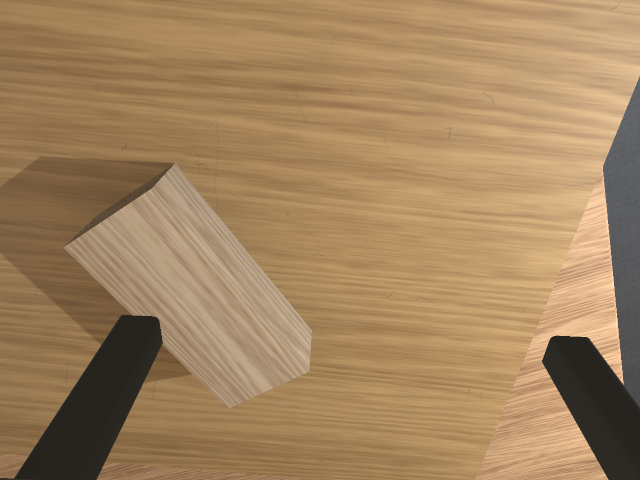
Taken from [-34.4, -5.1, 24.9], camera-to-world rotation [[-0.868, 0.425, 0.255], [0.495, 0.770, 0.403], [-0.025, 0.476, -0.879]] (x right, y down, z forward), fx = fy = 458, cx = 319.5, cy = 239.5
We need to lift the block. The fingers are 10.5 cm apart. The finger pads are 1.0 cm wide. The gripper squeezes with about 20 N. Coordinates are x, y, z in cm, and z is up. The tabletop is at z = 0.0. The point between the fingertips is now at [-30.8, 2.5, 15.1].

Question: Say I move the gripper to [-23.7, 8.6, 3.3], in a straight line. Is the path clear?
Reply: No.

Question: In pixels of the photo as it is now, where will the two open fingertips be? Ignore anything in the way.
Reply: [197, 316] and [374, 324]

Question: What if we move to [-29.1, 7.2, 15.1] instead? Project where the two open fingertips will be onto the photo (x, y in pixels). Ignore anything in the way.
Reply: [211, 450] and [534, 466]

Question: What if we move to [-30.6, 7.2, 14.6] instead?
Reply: [251, 419] and [572, 435]
